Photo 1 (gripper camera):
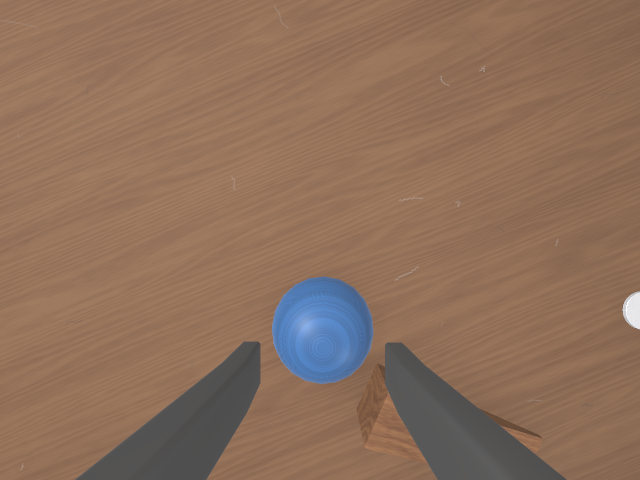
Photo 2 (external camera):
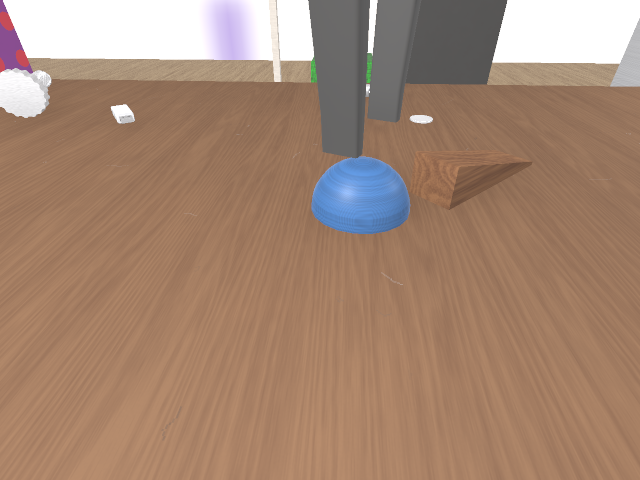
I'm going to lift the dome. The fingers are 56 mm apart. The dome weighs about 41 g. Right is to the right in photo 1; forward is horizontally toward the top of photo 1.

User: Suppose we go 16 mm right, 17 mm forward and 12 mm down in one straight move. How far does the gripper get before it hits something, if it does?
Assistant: All the way
